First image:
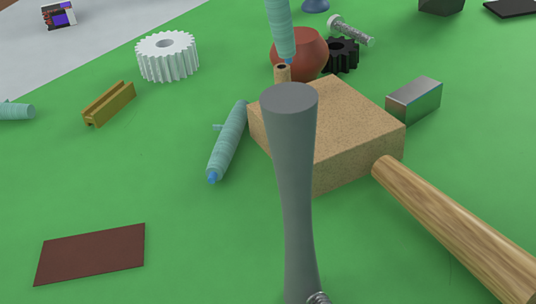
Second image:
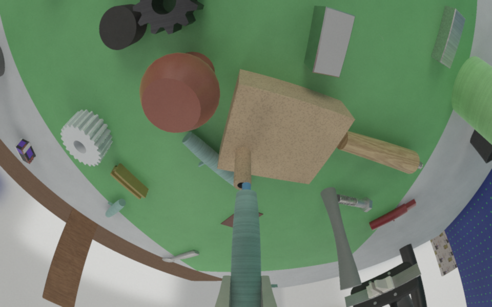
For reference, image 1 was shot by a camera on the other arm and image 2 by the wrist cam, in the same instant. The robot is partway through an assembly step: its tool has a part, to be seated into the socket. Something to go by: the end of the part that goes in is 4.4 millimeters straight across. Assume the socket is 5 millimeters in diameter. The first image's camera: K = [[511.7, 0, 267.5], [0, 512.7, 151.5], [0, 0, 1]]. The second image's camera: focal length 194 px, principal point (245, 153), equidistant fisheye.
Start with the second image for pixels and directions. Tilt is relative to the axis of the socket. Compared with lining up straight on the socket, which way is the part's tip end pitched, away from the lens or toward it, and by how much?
Toward the lens, 9°

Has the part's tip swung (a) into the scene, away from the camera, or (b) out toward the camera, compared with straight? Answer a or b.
b

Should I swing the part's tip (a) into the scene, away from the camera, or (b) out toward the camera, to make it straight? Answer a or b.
a

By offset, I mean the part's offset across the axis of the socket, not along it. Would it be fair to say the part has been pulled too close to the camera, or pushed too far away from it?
pulled

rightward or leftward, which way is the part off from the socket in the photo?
rightward

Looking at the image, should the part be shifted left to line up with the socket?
Yes
